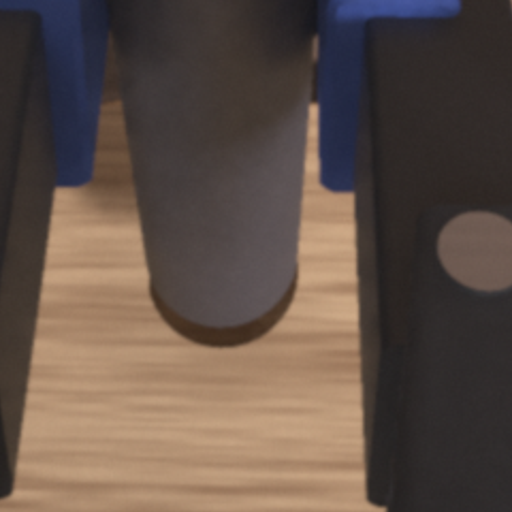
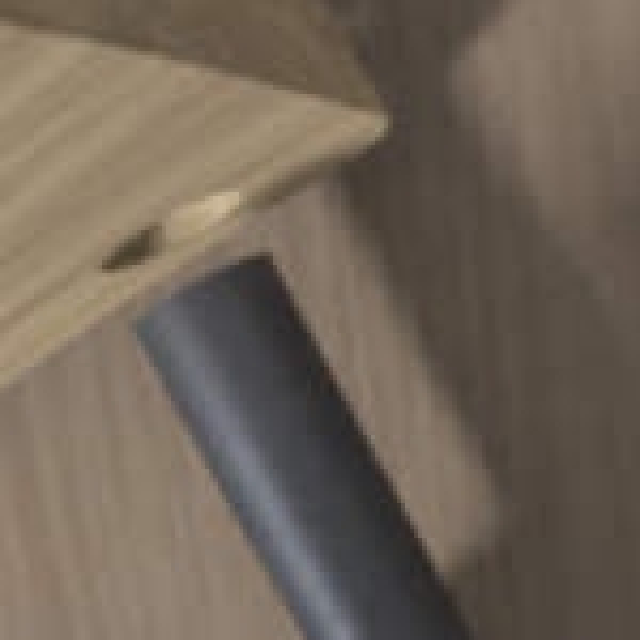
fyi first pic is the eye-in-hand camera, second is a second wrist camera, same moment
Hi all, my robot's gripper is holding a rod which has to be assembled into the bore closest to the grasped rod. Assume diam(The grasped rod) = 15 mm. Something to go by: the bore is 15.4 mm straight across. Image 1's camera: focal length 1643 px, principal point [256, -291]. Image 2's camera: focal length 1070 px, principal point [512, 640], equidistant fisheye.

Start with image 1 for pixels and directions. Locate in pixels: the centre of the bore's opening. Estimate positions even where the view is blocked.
[222, 269]
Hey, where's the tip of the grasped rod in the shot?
[221, 248]
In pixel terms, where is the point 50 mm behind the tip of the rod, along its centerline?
[213, 22]
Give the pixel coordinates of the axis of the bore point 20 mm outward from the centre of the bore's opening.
[220, 199]
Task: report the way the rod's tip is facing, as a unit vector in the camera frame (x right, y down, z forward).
[-0.01, 0.59, 0.80]
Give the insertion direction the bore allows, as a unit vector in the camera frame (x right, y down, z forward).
[-0.01, 0.59, 0.80]
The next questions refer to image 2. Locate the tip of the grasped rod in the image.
[201, 290]
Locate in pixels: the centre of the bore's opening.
[170, 233]
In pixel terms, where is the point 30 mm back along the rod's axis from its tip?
[346, 559]
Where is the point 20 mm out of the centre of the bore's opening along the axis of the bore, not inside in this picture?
[265, 412]
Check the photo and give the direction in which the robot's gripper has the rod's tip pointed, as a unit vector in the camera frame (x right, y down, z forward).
[-0.45, -0.85, -0.29]
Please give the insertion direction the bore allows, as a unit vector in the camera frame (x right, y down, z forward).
[-0.45, -0.85, -0.29]
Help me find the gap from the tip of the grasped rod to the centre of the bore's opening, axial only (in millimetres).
6.5 mm
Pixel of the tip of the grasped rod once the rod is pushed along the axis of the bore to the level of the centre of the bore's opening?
[170, 232]
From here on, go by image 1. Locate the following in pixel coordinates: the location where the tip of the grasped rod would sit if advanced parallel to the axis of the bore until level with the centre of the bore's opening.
[222, 269]
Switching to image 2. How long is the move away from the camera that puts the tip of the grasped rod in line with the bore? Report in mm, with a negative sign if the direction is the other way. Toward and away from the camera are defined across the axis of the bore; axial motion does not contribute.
0.0
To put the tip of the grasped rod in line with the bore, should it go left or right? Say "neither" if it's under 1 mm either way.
neither
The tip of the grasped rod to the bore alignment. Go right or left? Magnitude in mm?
0.0 mm
